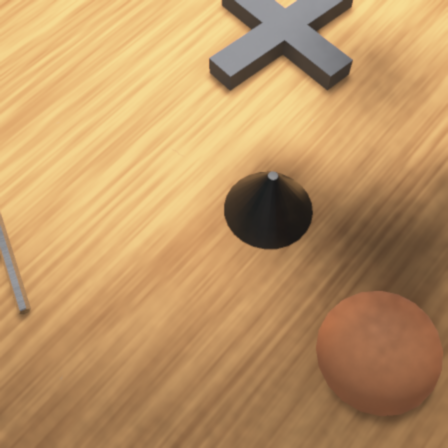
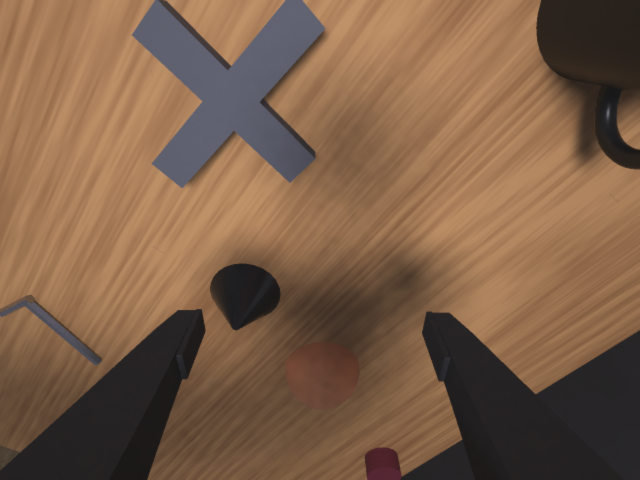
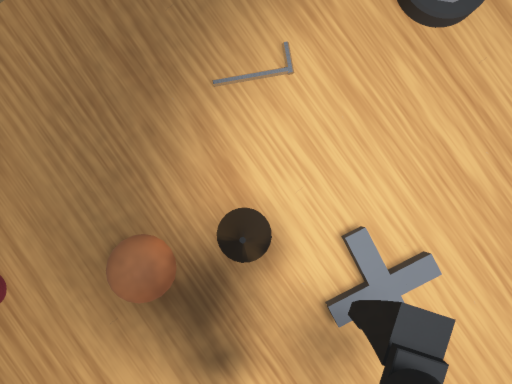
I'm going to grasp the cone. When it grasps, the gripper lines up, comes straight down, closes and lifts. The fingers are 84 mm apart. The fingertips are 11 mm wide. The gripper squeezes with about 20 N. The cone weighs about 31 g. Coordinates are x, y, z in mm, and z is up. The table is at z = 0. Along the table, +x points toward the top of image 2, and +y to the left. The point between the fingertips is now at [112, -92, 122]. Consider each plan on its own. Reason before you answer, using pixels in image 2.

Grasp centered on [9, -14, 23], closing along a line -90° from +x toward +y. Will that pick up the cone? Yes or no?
Open fingertips: [160, 334] and [270, 333]
Their height above the table: 23 mm
Way in: clear.
Between the pads: nothing. They close 3 mm to the side of it.
Answer: No

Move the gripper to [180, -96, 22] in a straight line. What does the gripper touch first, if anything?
Path of the gripper's tip: [314, 320] to [323, 92]
Height above the table: 122 mm to 22 mm
Nothing is in the way.
Answer: Nothing
